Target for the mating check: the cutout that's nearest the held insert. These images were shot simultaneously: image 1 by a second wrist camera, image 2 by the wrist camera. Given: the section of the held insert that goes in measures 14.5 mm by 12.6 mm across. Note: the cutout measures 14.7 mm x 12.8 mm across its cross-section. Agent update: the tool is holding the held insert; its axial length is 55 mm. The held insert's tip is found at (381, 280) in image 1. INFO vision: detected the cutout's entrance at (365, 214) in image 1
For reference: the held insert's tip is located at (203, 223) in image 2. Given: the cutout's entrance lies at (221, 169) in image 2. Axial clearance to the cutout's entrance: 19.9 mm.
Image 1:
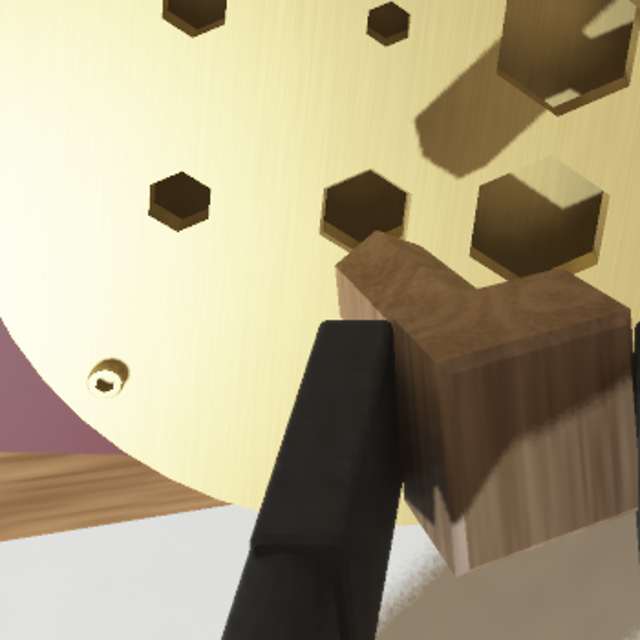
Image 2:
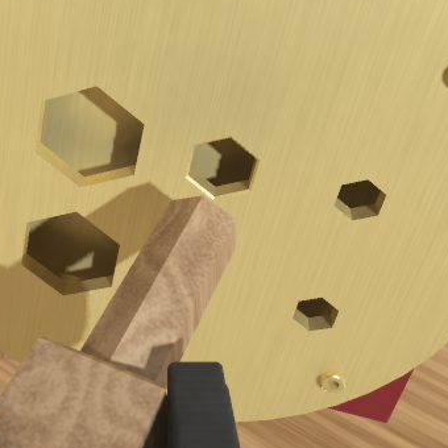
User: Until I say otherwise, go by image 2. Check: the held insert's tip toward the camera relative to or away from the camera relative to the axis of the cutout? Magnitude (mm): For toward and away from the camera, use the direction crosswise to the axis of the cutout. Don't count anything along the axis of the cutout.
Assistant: Toward, 0.3 mm

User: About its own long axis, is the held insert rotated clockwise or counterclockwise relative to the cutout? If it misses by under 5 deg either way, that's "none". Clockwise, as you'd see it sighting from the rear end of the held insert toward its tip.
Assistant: Counterclockwise

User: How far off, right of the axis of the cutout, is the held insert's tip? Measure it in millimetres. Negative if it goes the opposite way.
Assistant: -2.4

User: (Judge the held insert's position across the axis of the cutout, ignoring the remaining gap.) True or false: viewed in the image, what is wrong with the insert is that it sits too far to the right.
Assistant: False

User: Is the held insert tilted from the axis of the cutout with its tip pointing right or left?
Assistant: Right

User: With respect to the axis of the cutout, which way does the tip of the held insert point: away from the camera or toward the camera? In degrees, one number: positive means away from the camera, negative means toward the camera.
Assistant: -13

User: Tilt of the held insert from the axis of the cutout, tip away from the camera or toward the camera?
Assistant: Toward
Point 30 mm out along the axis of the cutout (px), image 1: (363, 320)
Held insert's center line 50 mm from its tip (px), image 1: (530, 422)
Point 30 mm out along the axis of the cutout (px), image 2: (212, 261)
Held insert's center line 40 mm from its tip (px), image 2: (102, 409)
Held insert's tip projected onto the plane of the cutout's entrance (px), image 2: (210, 166)
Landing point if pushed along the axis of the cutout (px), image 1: (380, 215)

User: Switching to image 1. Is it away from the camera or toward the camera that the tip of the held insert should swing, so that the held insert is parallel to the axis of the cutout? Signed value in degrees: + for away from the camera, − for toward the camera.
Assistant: -13

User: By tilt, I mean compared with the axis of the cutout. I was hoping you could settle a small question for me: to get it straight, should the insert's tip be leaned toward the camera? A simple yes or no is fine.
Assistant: Yes
